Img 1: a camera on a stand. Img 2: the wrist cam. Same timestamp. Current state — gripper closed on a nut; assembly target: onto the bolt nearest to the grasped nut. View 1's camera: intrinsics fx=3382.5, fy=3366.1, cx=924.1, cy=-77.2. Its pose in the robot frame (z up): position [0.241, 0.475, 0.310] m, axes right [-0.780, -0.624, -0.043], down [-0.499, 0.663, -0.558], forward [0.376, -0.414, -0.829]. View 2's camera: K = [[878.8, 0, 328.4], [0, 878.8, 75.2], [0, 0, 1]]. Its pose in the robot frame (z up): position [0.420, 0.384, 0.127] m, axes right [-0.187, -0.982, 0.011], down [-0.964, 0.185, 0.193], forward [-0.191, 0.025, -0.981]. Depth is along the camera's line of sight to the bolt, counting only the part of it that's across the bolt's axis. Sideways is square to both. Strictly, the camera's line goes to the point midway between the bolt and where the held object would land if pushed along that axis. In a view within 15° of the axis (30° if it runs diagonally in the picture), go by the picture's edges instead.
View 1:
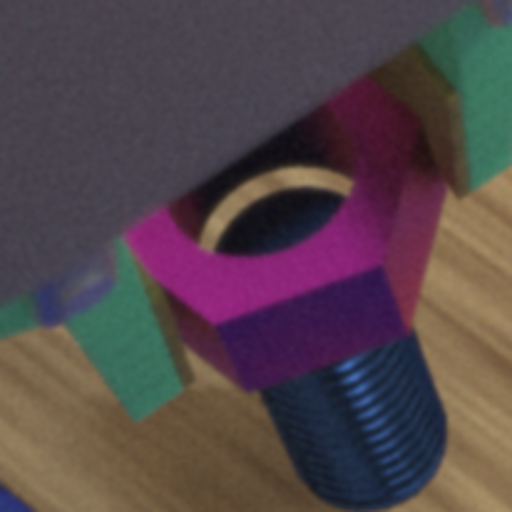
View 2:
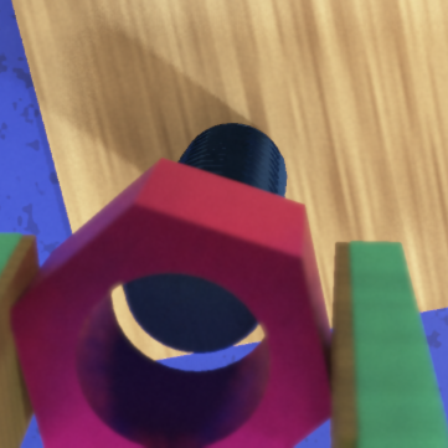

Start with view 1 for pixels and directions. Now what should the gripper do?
It's lined up and straight, so push it straight on.
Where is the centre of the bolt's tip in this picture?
[294, 257]
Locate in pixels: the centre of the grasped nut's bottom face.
[290, 248]
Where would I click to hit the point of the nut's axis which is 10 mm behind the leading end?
[267, 193]
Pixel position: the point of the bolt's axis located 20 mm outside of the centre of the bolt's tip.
[248, 146]
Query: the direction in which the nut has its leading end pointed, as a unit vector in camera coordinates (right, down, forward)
[0.04, 0.56, 0.83]
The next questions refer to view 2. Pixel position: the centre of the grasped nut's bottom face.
[194, 295]
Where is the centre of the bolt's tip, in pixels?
[197, 287]
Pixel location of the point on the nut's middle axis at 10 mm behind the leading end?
[179, 343]
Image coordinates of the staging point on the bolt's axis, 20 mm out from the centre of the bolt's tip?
[163, 393]
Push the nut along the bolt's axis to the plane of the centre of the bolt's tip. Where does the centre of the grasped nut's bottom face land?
[197, 287]
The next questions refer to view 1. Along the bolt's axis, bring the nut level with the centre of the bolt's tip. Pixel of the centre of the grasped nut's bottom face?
[294, 257]
